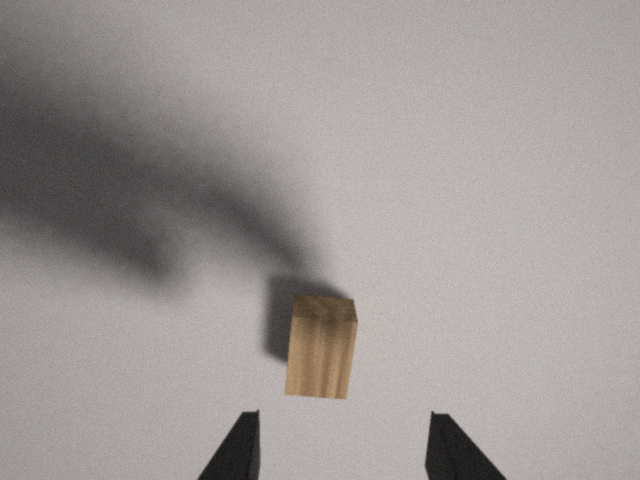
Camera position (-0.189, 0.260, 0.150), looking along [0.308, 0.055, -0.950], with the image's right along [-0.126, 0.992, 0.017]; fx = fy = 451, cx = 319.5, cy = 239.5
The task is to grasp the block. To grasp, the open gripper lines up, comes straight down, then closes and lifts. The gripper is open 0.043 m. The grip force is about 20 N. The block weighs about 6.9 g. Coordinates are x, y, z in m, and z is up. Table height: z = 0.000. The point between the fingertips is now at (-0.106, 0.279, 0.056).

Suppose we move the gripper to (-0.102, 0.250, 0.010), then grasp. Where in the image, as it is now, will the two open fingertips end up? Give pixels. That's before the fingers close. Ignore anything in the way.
(191, 344) and (314, 346)

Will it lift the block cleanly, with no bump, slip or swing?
No
